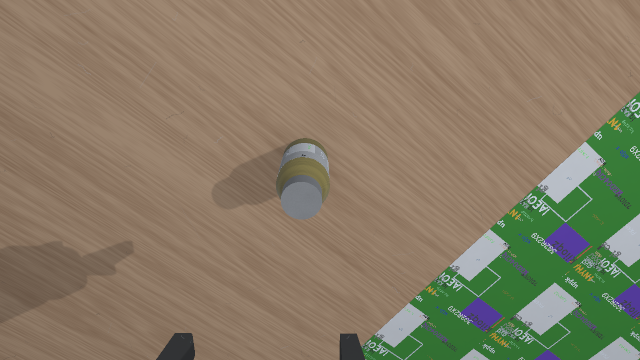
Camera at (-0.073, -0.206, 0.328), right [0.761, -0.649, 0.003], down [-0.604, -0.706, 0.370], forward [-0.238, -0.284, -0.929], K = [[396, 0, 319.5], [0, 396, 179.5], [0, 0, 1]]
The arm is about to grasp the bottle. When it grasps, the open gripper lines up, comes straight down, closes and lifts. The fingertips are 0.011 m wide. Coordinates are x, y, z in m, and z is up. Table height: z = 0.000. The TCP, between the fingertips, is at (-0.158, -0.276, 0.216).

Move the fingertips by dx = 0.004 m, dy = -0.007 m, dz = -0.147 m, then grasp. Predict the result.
It's held firmly, and lifts cleanly.

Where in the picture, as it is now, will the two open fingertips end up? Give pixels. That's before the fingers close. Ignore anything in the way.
(265, 191) and (339, 191)
